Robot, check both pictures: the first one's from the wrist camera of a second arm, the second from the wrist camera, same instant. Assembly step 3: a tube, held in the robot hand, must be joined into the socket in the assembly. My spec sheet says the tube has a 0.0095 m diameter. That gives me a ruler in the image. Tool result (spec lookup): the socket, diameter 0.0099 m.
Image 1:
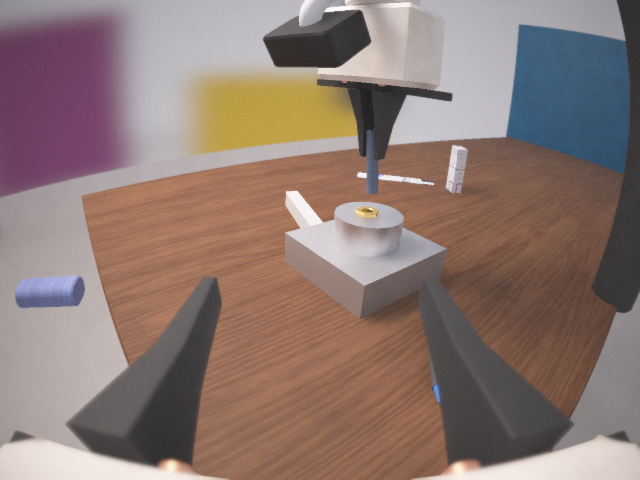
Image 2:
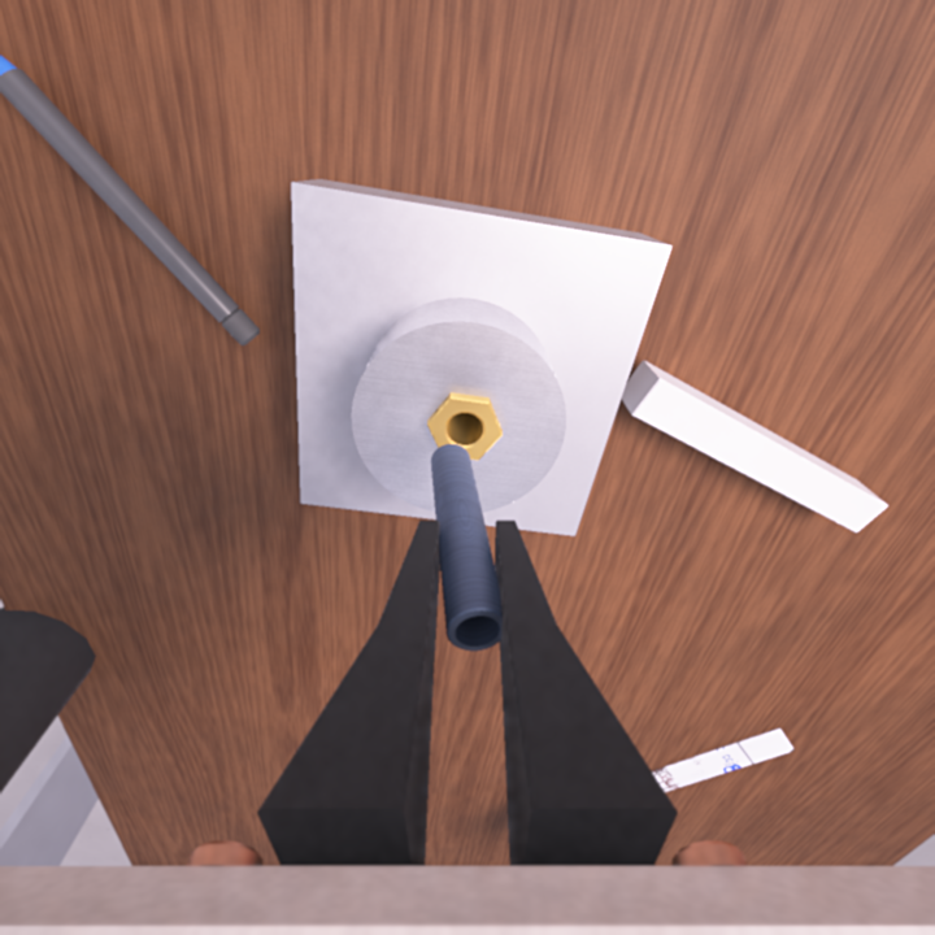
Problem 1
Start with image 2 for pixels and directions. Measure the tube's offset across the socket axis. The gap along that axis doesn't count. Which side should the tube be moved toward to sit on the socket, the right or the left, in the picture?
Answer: right
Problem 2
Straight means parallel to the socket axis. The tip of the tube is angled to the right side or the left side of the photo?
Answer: It is angled to the left side.
